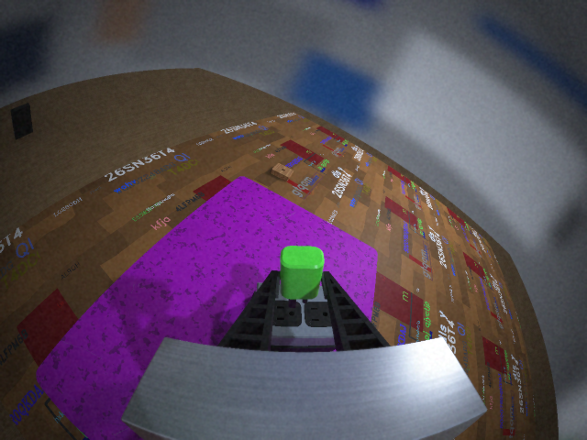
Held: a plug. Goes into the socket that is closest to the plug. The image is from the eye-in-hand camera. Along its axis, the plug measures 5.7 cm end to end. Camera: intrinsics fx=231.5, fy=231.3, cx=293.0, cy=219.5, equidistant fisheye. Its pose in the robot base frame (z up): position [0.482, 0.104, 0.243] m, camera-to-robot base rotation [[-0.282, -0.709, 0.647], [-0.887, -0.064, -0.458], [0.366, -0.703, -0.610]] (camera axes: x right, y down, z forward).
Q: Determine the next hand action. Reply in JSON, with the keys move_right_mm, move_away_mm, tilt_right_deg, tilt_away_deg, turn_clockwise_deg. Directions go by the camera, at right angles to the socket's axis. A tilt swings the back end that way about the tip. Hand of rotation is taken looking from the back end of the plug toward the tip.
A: {"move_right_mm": -7.2, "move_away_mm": 1.6, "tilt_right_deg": 8, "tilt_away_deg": -4, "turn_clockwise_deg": -3}

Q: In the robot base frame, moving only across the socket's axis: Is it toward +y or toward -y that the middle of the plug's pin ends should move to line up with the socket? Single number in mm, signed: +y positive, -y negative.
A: +5

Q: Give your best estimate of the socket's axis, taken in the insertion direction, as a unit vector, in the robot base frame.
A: [-0.06, -0.21, -0.98]

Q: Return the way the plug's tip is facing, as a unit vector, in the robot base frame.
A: [-0.19, -0.28, -0.94]

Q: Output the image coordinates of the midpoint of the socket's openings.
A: [285, 313]

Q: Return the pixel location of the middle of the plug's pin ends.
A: [297, 301]

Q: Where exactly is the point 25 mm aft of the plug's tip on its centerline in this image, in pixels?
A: [299, 283]

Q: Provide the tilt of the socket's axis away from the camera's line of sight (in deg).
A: 26°

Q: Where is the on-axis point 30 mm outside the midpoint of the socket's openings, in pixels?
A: [290, 299]

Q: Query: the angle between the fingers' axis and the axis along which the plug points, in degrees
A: 73°

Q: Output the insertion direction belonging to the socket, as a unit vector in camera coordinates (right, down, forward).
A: [-0.16, 0.74, 0.65]

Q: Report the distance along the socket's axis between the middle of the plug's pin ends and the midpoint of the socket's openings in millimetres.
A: 33 mm

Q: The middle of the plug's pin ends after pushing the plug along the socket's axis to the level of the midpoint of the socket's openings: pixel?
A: [292, 316]

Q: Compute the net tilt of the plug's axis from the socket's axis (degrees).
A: 9°
